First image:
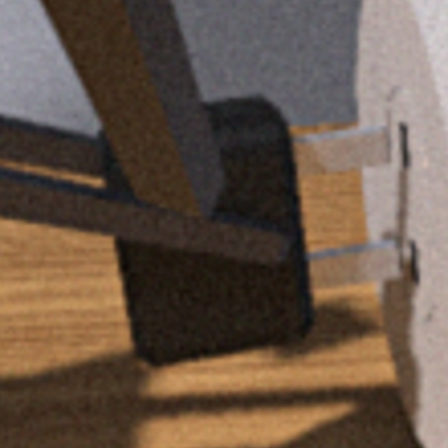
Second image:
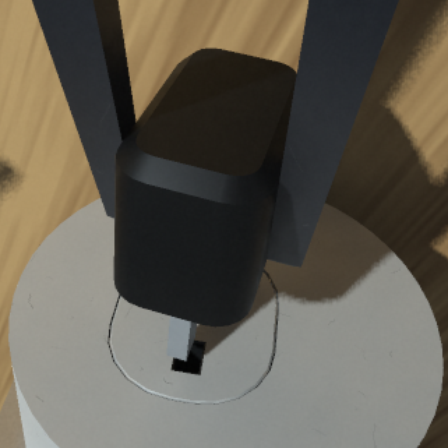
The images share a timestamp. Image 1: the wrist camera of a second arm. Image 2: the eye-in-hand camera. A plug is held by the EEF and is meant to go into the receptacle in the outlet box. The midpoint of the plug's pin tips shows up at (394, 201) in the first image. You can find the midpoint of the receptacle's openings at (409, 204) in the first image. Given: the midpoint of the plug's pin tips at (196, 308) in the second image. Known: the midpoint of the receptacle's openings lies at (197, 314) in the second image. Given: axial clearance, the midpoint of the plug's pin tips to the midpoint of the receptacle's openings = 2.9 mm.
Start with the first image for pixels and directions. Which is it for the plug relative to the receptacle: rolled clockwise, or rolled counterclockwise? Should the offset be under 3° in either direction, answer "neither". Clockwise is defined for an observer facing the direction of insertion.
Clockwise
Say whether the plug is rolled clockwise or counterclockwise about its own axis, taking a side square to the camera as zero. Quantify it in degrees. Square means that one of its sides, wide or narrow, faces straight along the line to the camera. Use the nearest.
Clockwise, 19°
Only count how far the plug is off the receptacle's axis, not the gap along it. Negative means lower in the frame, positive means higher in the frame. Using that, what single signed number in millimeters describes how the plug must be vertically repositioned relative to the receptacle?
-0.8 mm
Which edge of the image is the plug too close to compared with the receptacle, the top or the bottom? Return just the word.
top
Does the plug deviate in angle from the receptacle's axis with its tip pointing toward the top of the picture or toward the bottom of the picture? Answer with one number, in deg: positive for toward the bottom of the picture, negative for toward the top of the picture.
-2
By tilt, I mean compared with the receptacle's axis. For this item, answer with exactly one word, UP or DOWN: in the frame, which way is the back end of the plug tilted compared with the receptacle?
DOWN
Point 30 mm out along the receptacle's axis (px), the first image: (245, 223)
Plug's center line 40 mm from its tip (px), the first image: (172, 235)
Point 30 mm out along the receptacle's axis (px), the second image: (210, 210)
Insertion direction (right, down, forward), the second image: [-0.10, 0.73, 0.67]
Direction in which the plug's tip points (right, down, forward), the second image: [-0.10, 0.76, 0.64]
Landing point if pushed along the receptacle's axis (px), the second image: (195, 317)
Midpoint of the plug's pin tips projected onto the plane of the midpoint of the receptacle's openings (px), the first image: (409, 199)
